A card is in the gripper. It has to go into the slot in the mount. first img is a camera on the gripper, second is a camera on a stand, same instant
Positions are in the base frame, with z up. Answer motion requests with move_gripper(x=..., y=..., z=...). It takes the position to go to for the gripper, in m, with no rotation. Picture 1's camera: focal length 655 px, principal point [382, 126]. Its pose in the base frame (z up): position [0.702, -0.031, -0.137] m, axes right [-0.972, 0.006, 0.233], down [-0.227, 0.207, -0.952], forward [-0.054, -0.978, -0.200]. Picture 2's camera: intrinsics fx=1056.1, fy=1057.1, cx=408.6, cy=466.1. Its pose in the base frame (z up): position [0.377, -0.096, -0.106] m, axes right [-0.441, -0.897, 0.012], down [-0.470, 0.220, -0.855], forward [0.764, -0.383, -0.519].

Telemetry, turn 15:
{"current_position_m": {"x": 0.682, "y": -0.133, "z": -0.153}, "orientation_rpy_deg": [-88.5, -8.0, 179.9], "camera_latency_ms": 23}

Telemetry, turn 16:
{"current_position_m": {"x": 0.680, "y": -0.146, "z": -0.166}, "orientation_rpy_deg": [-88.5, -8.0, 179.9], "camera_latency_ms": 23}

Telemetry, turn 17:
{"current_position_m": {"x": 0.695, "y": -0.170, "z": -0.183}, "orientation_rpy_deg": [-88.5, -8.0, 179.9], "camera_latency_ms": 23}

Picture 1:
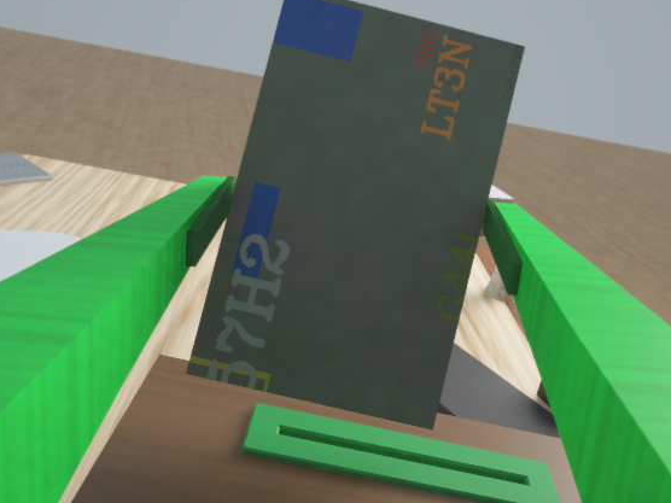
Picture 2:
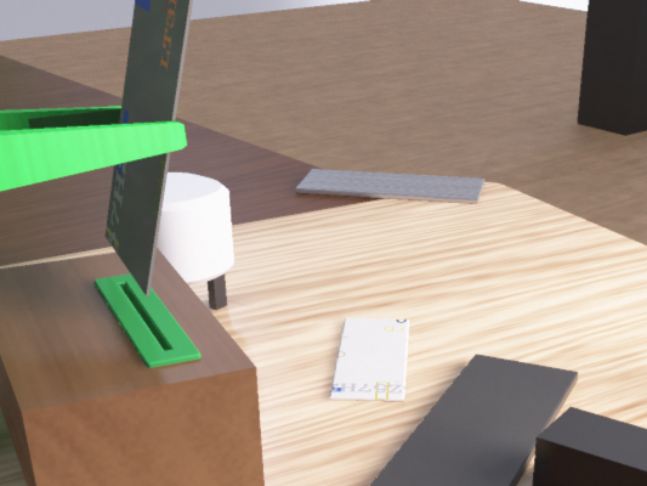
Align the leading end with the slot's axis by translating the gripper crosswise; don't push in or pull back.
move_gripper(x=0.673, y=-0.169, z=-0.183)

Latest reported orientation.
[-88.5, -8.0, 179.9]

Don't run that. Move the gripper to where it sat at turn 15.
move_gripper(x=0.682, y=-0.133, z=-0.153)

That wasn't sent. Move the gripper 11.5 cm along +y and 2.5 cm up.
move_gripper(x=0.695, y=-0.055, z=-0.158)
